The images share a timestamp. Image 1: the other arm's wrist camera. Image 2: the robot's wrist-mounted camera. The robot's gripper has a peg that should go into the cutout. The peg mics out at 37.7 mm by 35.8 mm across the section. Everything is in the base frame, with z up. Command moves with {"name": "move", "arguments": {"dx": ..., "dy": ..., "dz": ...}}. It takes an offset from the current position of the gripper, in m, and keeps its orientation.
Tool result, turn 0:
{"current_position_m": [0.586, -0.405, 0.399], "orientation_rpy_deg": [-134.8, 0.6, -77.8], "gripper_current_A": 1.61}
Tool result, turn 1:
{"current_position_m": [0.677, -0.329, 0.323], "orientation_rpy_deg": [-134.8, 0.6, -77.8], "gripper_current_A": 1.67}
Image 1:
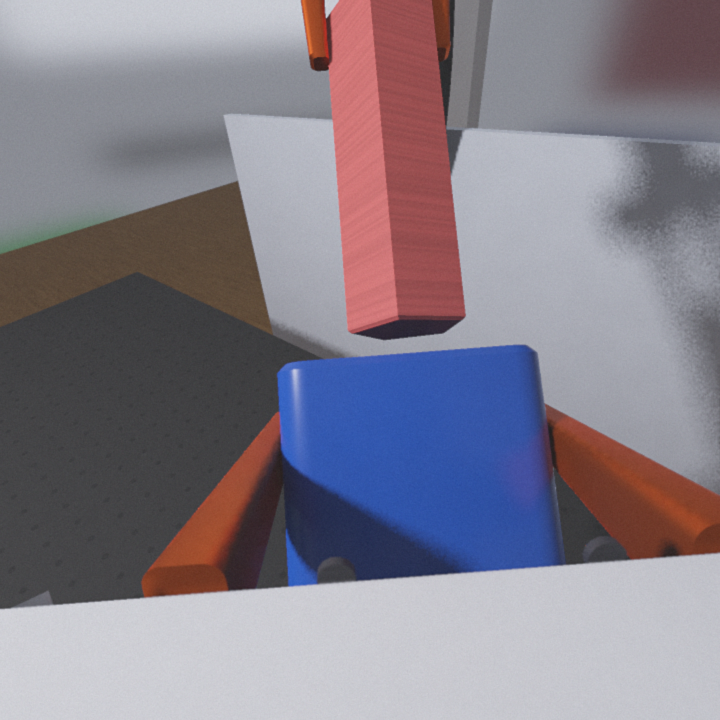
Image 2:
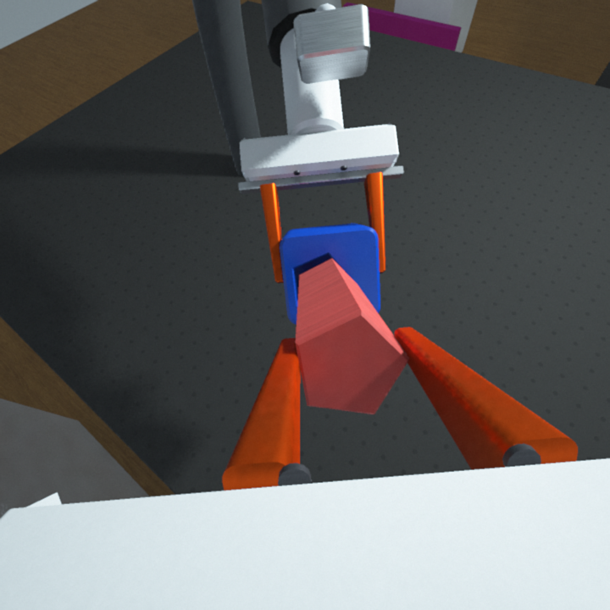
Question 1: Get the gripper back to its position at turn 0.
{"name": "move", "arguments": {"dx": -0.091, "dy": -0.076, "dz": 0.076}}
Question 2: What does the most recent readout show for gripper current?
1.67 A
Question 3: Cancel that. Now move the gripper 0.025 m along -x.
{"name": "move", "arguments": {"dx": -0.025, "dy": 0.000, "dz": 0.000}}
